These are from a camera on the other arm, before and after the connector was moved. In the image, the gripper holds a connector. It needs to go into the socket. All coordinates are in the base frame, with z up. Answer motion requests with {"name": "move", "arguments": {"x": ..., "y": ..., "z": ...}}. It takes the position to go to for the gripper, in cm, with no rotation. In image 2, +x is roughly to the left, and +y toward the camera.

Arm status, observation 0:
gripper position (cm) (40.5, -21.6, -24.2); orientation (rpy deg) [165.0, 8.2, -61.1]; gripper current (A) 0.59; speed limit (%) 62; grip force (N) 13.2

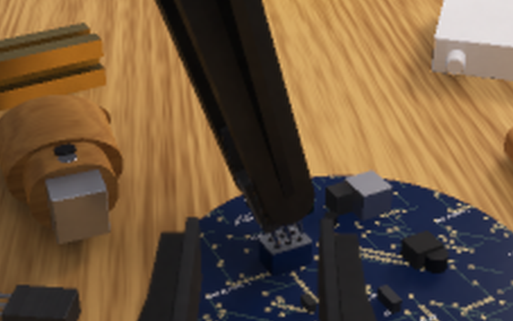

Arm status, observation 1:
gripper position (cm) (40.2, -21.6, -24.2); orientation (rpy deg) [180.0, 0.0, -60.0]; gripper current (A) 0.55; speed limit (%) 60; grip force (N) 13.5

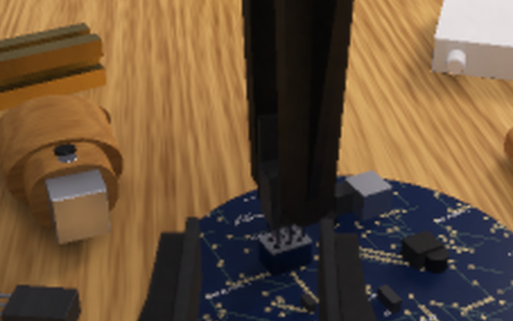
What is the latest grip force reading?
13.5 N

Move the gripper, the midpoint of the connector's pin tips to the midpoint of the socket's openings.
{"name": "move", "arguments": {"x": 40.3, "y": -21.8, "z": -24.4}}

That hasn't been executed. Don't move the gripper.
{"name": "move", "arguments": {"x": 40.2, "y": -21.6, "z": -24.2}}
